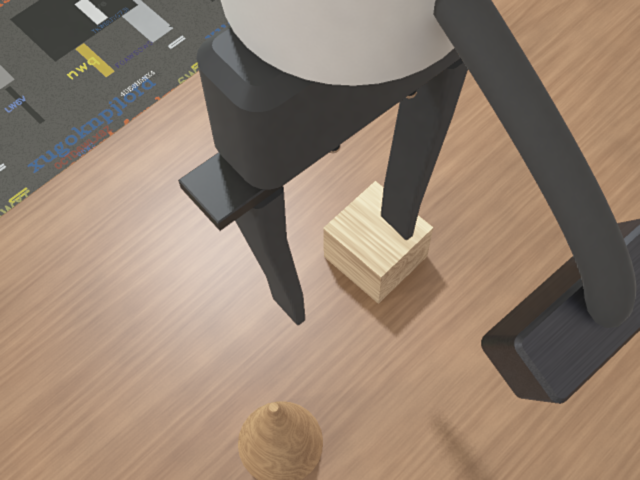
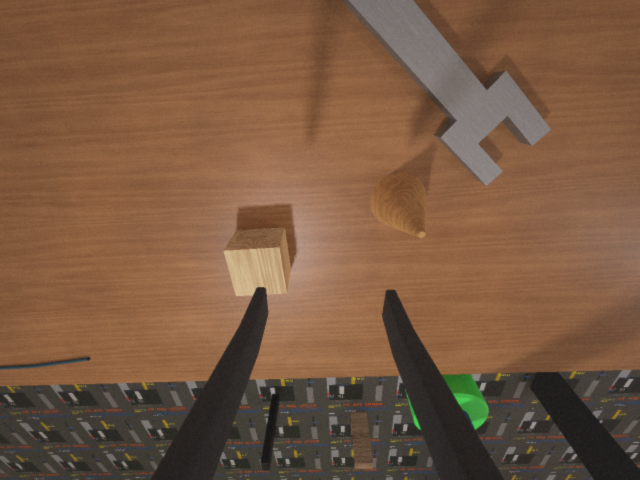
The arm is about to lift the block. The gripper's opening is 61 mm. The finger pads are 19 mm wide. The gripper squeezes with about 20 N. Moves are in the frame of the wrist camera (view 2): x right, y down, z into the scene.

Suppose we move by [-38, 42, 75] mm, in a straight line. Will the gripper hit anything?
No

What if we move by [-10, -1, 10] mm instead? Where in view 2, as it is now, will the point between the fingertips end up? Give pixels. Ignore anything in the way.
[308, 296]

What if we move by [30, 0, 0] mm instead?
[382, 302]

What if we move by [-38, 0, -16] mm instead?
[245, 310]
